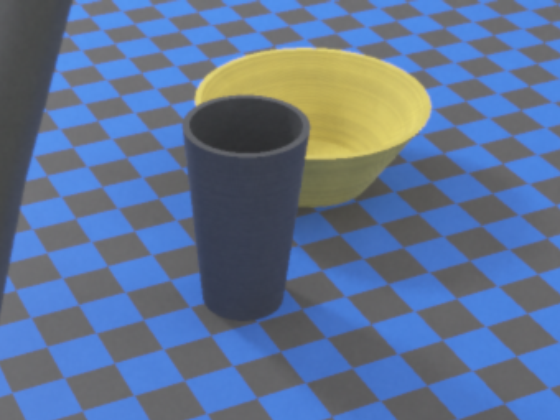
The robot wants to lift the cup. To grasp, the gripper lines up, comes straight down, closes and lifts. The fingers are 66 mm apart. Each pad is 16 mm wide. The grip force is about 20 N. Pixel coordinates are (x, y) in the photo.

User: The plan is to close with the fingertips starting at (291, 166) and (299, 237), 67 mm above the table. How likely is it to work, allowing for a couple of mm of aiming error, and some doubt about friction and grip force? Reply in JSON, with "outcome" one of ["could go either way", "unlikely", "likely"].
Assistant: {"outcome": "unlikely"}
